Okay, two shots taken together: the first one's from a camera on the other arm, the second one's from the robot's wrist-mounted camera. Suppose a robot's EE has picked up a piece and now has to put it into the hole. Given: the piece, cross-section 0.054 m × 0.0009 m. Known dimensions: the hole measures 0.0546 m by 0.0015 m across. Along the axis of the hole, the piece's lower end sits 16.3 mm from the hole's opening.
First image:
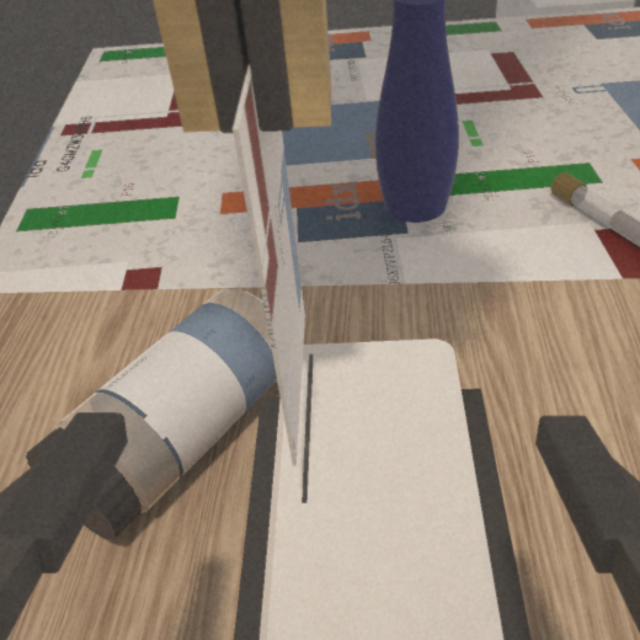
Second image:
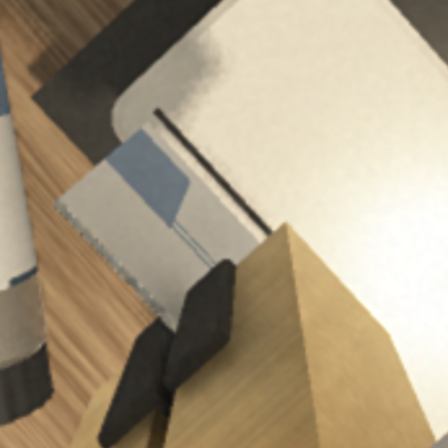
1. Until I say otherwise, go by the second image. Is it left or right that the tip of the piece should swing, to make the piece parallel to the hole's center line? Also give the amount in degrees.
0°
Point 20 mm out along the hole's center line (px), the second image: (255, 238)
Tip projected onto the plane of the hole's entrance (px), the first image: (305, 422)
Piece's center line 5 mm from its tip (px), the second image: (254, 245)
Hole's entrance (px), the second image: (255, 218)
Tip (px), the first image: (299, 383)
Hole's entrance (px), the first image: (308, 421)
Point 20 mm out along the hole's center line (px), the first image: (301, 372)

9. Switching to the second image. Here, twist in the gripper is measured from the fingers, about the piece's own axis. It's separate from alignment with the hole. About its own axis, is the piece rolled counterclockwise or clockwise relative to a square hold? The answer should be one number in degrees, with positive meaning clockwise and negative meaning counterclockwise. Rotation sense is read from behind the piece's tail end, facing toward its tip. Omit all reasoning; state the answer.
0
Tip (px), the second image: (254, 239)
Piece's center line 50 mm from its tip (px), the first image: (276, 226)
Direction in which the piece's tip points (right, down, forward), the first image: [0.04, 0.72, 0.69]

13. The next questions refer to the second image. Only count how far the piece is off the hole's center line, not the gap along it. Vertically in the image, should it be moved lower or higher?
Higher

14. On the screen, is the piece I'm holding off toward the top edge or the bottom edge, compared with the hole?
bottom
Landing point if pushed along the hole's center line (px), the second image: (254, 223)
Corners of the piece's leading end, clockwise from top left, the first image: (301, 319), (304, 319), (296, 461), (292, 461)
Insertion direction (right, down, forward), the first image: [0.04, 0.72, 0.69]

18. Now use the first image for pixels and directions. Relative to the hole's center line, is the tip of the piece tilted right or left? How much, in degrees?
0°

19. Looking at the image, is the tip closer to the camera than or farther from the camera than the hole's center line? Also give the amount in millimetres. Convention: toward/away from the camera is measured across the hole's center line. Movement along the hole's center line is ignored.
Closer, 0.4 mm
